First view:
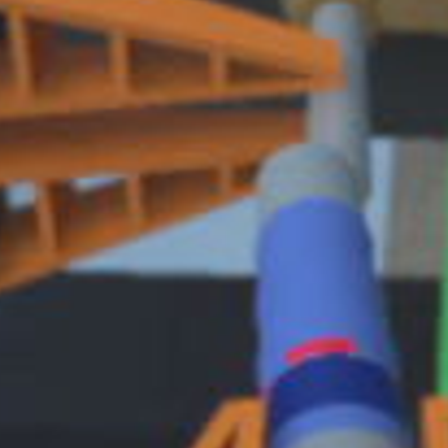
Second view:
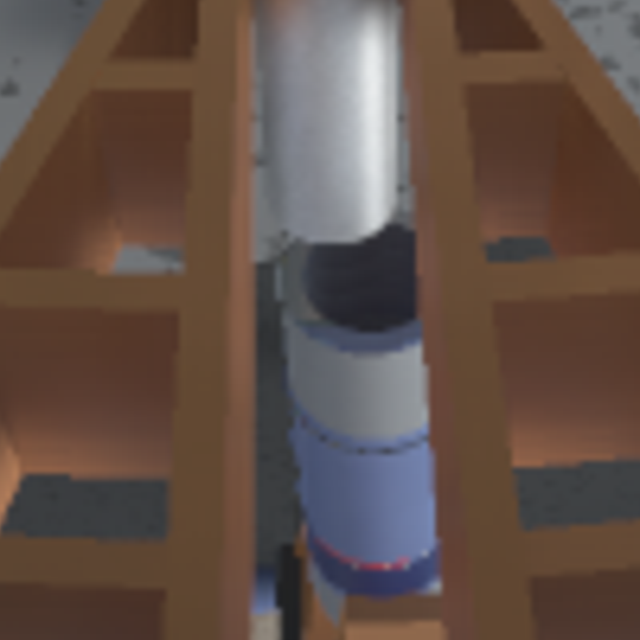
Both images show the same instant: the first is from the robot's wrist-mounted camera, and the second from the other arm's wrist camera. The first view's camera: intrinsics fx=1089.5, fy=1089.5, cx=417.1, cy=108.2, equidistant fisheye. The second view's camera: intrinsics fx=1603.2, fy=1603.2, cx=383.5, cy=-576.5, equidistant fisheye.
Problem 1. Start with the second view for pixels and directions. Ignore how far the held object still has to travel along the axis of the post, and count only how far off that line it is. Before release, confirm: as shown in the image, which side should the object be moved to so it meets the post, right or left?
Left
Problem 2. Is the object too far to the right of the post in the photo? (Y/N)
Y
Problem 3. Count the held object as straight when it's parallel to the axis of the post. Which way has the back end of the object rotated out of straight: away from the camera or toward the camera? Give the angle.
Away from the camera, 4°
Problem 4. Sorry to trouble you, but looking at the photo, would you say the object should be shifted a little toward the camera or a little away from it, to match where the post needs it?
away
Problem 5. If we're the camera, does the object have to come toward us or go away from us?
away from us
